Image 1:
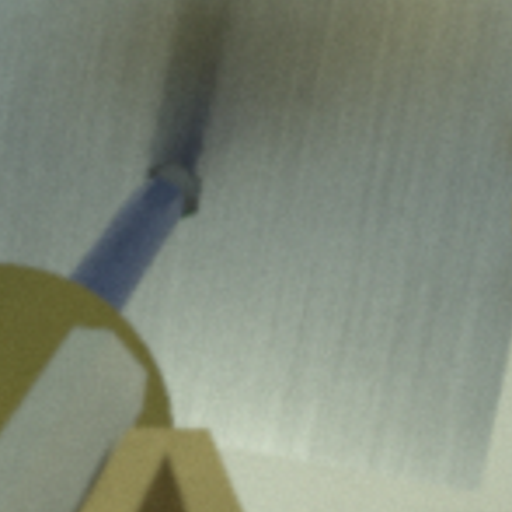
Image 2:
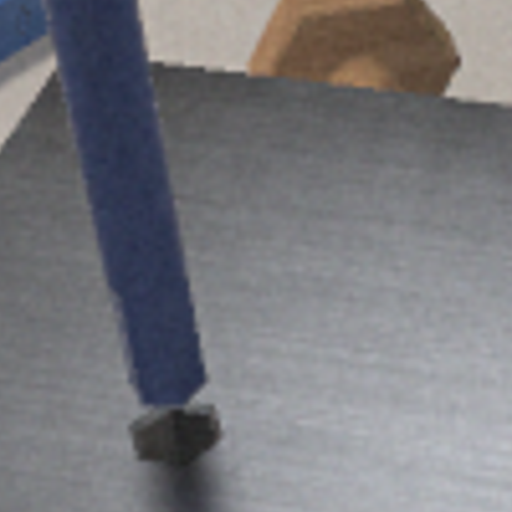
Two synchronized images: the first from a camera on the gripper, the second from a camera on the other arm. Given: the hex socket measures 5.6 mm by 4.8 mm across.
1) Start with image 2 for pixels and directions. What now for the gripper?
Roll the gripped hex driver 12° clockwise, as seen from its back end. Shift the gripped hex driver 0.5 mm closer to the camera. Then slide it straight in.
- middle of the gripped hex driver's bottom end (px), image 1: (159,201)
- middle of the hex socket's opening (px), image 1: (170,192)
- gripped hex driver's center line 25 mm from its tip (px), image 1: (110,272)
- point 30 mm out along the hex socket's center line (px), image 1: (115,276)
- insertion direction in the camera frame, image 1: [-0.02, -0.17, 0.99]
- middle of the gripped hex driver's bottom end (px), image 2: (169,386)
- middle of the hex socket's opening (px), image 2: (176,432)
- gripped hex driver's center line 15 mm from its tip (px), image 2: (132,207)
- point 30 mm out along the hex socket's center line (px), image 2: (99,60)
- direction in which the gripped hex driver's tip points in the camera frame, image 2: [0.04, 0.75, 0.66]
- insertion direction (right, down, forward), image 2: [0.04, 0.75, 0.66]
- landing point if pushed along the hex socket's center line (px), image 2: (177,426)
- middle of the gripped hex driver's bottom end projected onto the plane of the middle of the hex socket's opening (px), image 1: (165,192)
